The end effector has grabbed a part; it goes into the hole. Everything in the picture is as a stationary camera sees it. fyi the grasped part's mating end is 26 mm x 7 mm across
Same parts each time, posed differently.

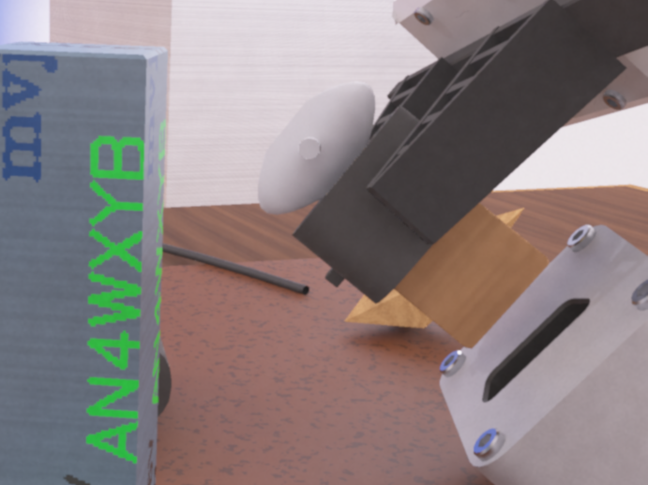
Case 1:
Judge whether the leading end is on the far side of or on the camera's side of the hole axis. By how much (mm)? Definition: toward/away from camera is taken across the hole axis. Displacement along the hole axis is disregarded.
9.8 mm to the far side

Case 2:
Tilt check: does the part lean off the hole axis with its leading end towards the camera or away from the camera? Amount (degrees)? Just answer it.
7° towards

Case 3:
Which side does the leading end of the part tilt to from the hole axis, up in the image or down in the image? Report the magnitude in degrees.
3° up

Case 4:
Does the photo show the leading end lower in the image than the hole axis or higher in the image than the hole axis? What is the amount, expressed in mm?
3.3 mm higher

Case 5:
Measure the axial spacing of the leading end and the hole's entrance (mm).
6.4

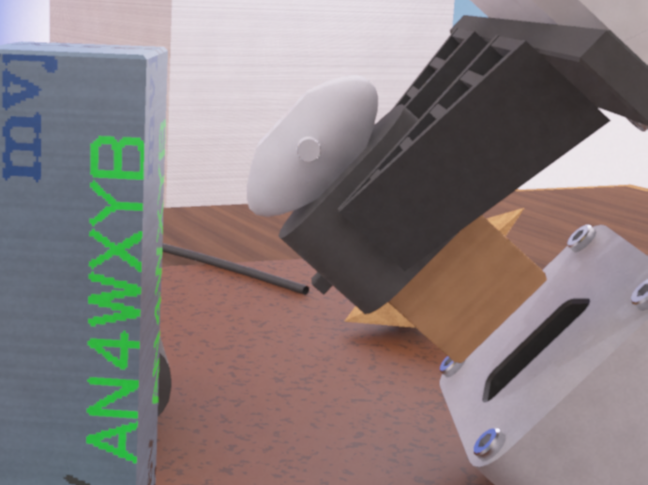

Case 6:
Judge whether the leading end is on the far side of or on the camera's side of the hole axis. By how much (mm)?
0.0 mm

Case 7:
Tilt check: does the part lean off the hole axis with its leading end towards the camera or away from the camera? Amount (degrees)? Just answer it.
0°

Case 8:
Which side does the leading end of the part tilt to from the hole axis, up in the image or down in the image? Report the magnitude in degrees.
0°

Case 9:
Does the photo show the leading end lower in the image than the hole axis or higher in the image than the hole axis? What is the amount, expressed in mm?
0.0 mm

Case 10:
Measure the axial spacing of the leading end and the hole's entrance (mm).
9.0

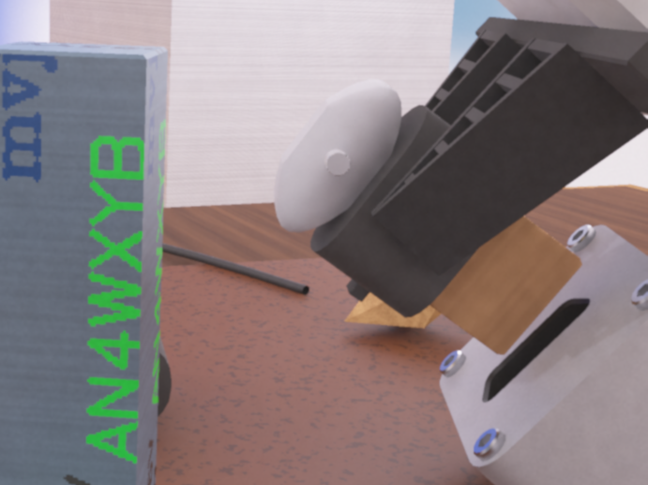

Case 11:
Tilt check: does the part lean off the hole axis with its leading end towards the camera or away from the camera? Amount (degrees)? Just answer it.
4° away

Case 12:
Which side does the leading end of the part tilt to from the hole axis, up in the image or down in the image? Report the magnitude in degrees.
6° up

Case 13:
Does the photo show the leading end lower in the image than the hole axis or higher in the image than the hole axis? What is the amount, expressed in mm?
7.1 mm higher

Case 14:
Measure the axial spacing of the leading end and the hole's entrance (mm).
4.7
